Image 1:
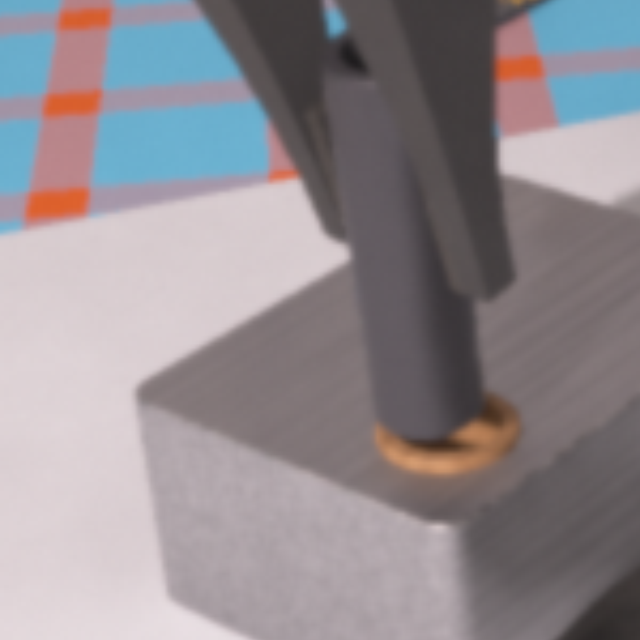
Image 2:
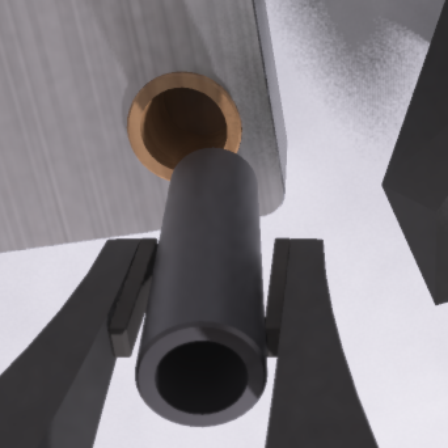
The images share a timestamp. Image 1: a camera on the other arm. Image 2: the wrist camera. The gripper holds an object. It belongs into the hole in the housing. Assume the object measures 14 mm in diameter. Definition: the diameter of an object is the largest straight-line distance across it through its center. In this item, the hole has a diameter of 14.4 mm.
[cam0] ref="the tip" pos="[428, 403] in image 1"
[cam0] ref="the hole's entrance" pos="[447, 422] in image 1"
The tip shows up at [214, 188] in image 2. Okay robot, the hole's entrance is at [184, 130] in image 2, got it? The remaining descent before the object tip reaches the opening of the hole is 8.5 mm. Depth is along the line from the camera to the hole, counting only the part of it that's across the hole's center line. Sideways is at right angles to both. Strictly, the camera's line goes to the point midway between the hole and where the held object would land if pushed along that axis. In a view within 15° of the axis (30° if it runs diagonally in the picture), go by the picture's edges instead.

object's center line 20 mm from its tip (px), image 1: [411, 269]
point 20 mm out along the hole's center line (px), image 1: [438, 285]
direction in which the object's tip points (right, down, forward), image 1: [0.08, 0.72, 0.69]
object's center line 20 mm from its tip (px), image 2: [210, 248]
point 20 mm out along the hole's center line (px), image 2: [165, 164]
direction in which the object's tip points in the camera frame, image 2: [-0.11, -0.45, 0.89]
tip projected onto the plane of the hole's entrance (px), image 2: [219, 172]
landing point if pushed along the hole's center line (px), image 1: [433, 461]

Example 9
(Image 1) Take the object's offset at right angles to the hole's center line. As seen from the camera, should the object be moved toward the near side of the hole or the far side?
far

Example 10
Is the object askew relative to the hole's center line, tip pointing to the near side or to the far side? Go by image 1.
far side

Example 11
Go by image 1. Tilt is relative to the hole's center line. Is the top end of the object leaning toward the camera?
Yes

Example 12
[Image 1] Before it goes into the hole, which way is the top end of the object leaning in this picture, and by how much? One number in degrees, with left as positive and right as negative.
2°

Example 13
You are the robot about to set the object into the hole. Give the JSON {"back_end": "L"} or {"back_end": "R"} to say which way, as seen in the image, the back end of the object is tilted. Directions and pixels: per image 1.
{"back_end": "L"}

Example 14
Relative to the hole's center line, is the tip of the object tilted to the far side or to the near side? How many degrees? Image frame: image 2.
4° to the near side
